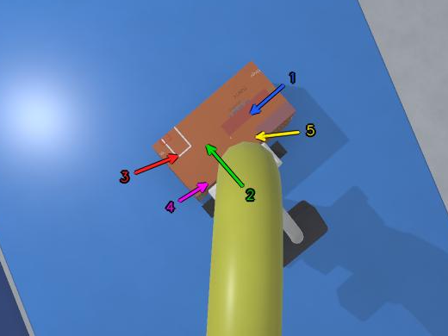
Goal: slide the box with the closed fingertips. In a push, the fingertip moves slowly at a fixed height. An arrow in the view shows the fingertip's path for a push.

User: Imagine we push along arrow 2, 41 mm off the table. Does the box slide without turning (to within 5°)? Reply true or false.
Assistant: false
